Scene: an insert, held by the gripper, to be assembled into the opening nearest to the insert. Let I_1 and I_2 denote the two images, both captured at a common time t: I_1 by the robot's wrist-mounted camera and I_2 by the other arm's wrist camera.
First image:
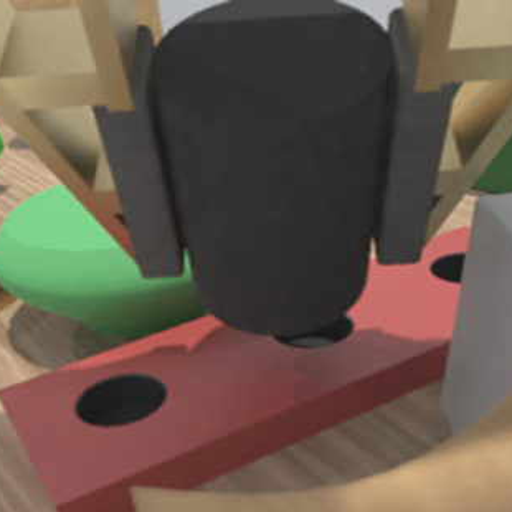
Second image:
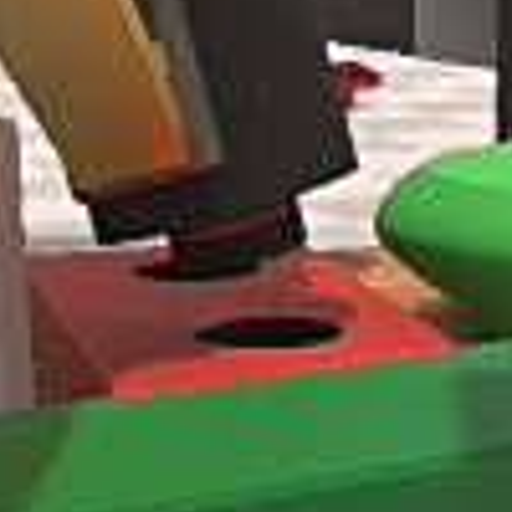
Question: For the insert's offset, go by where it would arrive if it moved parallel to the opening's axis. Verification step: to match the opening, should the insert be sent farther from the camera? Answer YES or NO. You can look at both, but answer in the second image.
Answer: NO

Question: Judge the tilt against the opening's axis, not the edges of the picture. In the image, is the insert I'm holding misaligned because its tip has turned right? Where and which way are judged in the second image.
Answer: Yes

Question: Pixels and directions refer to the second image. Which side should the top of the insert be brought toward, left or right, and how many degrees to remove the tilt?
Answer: Right, 14.7°

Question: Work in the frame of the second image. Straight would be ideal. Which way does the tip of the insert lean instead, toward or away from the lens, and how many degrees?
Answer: Toward the lens, 3.0°

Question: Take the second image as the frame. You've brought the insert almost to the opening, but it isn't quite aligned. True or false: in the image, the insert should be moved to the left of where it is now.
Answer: False

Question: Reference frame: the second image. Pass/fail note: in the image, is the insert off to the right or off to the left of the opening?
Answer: Off to the left
